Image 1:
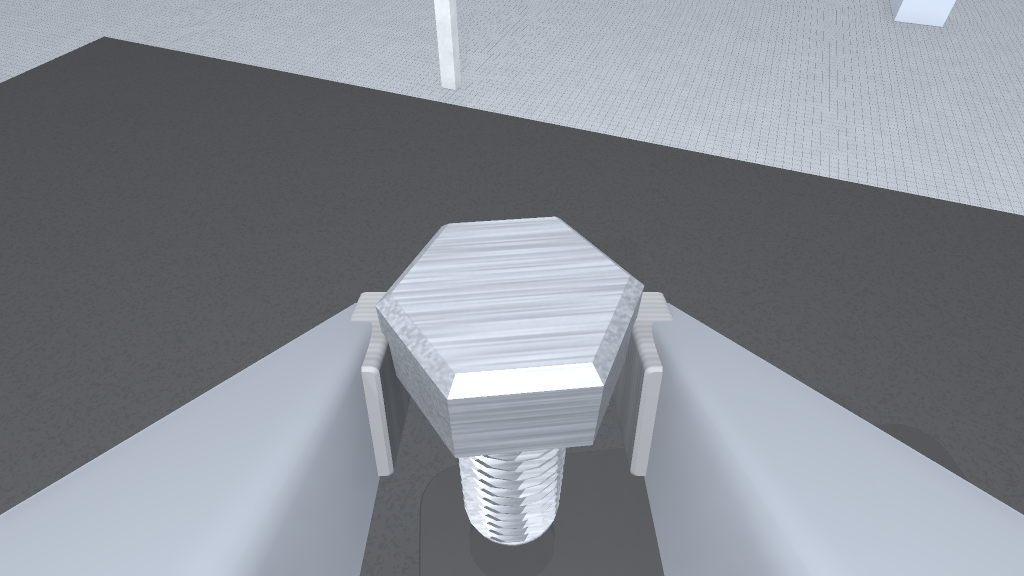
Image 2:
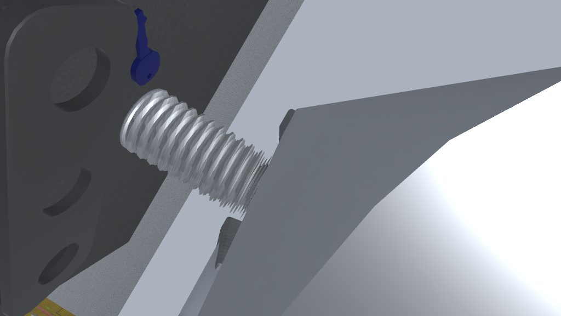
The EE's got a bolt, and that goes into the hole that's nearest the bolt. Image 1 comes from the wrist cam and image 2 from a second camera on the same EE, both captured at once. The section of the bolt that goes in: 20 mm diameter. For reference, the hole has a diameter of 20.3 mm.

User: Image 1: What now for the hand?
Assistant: It's lined up and straight, so guide it straight in.
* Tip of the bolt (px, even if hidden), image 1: [512, 499]
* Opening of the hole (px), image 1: [512, 537]
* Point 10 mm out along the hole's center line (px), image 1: [512, 518]
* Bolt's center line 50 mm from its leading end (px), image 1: [512, 346]
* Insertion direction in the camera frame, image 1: [0.00, 0.71, 0.71]
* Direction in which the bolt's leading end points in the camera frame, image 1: [0.00, 0.71, 0.71]
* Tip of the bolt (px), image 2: [143, 117]
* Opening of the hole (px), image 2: [83, 80]
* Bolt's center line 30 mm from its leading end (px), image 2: [235, 174]
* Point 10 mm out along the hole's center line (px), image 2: [113, 99]
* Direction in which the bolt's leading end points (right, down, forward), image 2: [-0.85, -0.52, 0.00]
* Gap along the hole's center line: 20 mm
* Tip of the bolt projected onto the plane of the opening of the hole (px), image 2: [82, 80]
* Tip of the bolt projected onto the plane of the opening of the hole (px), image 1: [512, 537]
